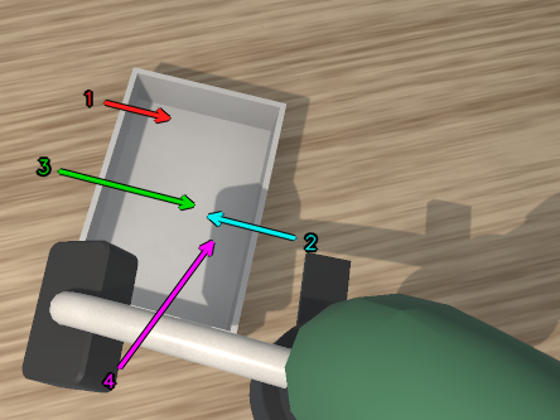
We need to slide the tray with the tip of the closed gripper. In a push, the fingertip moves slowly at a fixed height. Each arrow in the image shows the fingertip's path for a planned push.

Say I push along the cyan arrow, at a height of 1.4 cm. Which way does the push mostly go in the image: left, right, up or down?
left

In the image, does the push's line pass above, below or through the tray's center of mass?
Through it

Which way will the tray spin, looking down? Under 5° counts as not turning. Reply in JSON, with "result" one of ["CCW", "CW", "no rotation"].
{"result": "no rotation"}
